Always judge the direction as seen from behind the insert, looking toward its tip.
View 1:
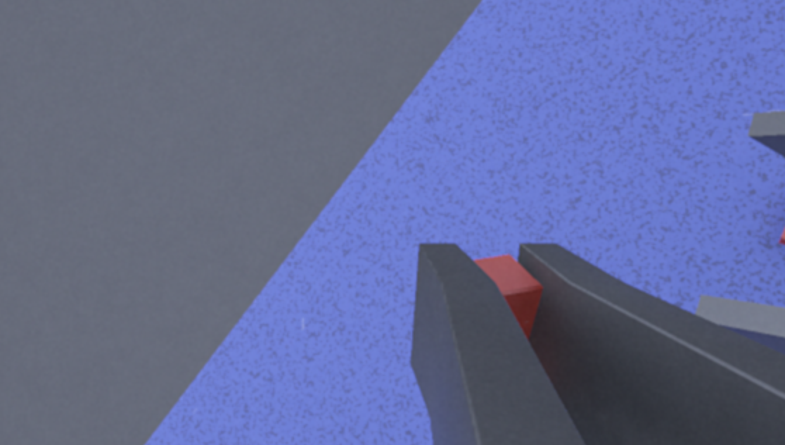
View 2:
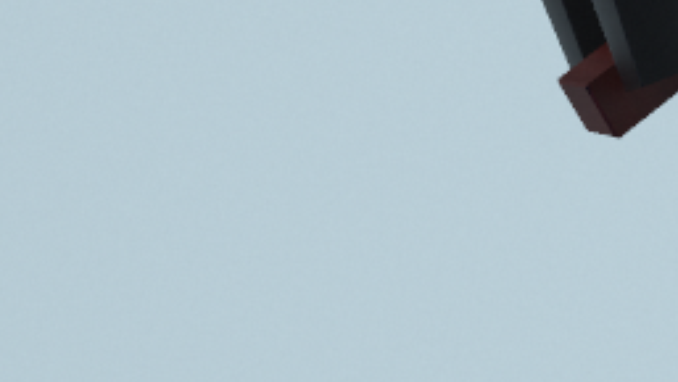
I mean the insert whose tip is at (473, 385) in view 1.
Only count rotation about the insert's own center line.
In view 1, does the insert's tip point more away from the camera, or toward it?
Away
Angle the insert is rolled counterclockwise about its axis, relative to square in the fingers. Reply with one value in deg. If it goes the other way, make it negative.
14
